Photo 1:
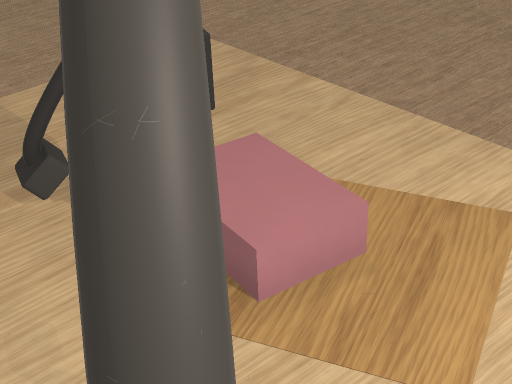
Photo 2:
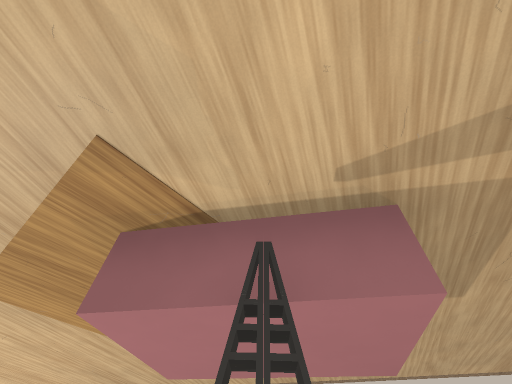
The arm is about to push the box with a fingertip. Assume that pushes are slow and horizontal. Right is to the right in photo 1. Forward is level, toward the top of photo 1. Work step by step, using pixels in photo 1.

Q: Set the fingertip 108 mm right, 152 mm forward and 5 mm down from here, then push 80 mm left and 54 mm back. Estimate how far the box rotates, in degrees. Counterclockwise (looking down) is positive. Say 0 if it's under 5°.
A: Center of mass: (257, 208)
Path: (290, 145) to (213, 172)
Looking along the push, its line passes 78 mm right of the center of mass.
Pushing on the right turns it counterclockwise.
Answer: 27
